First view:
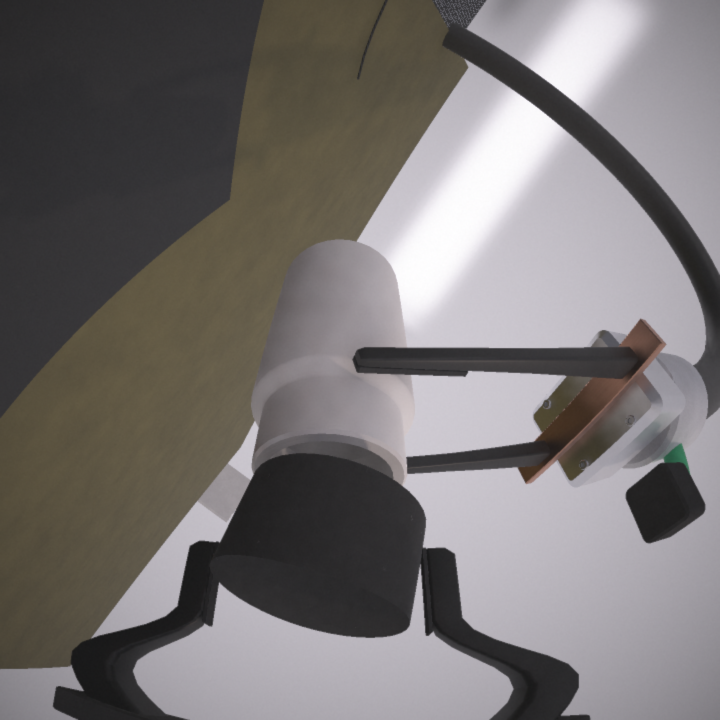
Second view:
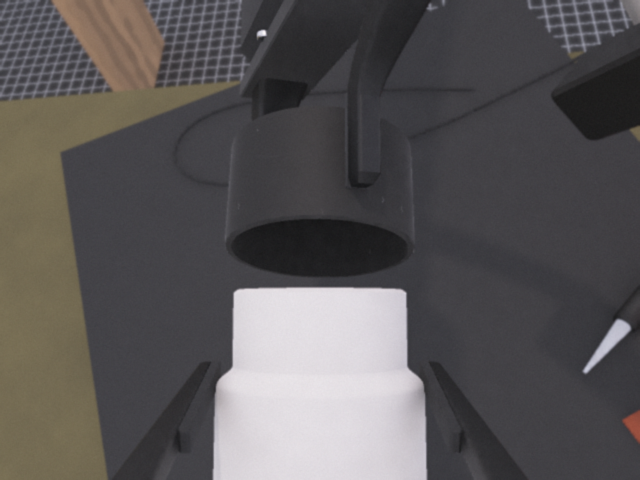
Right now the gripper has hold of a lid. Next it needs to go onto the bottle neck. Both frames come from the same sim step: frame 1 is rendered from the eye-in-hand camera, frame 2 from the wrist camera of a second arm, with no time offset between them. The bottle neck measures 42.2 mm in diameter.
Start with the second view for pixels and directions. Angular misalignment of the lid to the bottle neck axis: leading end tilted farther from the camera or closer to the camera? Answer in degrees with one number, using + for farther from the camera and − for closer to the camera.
-14
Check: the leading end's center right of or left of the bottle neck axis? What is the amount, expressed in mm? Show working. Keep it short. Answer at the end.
Leading end at (319, 251), bottle neck at (320, 290)
Gap along the axis ≈ 9.4 mm
Pushed straight on, it lands at (319, 290)
Its miss has a component of 0.3 px left
Scale that way ≈ 4.07 px/mm
Offset = 0.3 / 4.07 = 0.1 mm
Answer: 0.1 mm left
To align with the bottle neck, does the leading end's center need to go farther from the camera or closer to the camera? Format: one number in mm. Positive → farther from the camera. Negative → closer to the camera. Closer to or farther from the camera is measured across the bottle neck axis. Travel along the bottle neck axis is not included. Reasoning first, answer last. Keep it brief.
The second view: leading end at (319, 251), bottle neck at (320, 290)
The first view: leading end at (336, 511), bottle neck at (328, 479)
Let g be the gap along the axis, d the offset away from the second view's camera, and s the offset to the right in the second view
s ≈ -0.1 mm
In the second view it looks 9.4 mm out along the axis: 1.0 g - 0.02 d = 9.4
In the first view it looks 2.3 mm across the axis (right is positive): -0.97 d + 0.23 s = 2.3
Solving: g = 9.4 mm, d = -2.4 mm
Answer: 2.4
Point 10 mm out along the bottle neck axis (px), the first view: (327, 512)
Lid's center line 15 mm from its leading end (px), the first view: (320, 562)
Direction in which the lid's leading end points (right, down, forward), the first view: [0.22, -0.58, 0.78]
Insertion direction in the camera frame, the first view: [0.00, -0.67, 0.75]
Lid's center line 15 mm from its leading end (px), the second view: (320, 195)
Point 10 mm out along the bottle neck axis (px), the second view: (320, 250)
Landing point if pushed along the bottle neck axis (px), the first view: (337, 480)
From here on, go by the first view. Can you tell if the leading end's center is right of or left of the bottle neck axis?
Right
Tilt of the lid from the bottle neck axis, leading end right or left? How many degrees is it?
13° right
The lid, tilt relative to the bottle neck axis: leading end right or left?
Right
